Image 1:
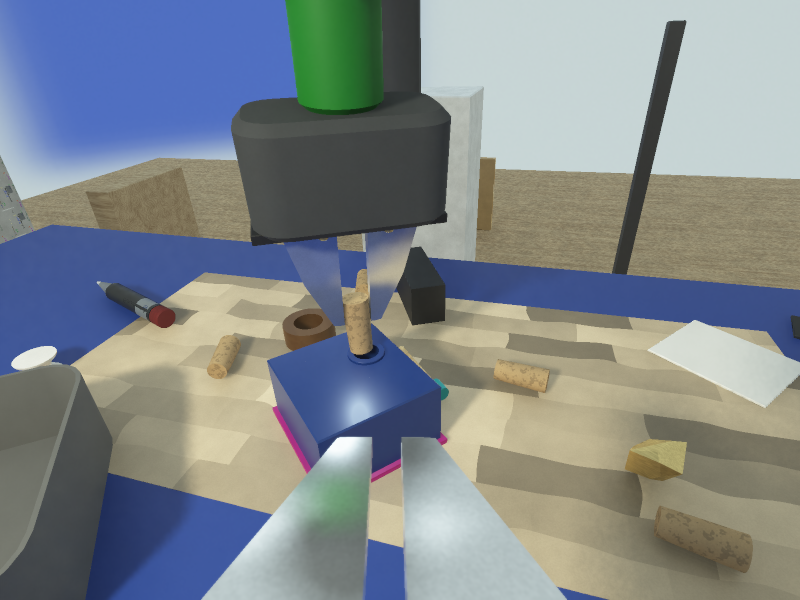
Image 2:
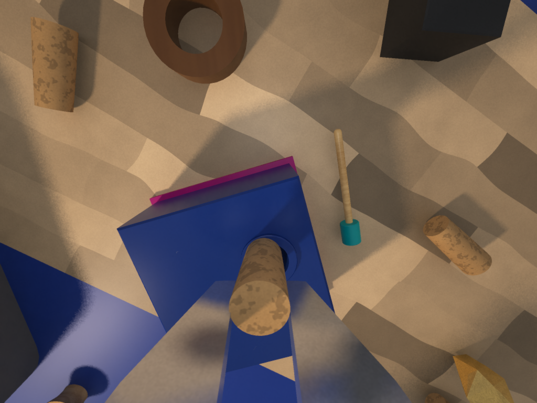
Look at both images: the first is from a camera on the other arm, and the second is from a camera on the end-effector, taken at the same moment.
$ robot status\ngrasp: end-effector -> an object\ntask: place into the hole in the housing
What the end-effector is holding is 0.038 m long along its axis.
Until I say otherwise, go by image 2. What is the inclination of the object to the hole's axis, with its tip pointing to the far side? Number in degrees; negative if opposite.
3

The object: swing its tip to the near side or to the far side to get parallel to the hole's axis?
near side

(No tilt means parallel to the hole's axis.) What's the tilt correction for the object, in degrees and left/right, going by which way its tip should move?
2° left

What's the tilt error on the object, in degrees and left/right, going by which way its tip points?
2° right

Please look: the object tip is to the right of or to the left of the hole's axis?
left

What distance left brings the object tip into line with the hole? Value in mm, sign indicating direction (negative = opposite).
-2

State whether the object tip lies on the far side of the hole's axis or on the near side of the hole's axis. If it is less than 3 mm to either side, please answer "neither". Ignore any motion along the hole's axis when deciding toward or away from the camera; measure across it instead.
near side

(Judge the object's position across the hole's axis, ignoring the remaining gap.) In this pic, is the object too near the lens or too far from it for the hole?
Too near
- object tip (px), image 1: [361, 348]
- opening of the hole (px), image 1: [366, 351]
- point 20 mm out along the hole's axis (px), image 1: [363, 326]
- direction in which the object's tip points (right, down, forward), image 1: [0.08, 0.89, 0.45]
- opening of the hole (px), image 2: [269, 262]
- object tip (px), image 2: [263, 255]
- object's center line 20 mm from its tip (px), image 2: [261, 278]
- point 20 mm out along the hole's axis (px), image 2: [270, 289]
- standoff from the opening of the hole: 1 mm
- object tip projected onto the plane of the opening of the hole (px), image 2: [263, 254]
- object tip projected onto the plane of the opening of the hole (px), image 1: [361, 348]
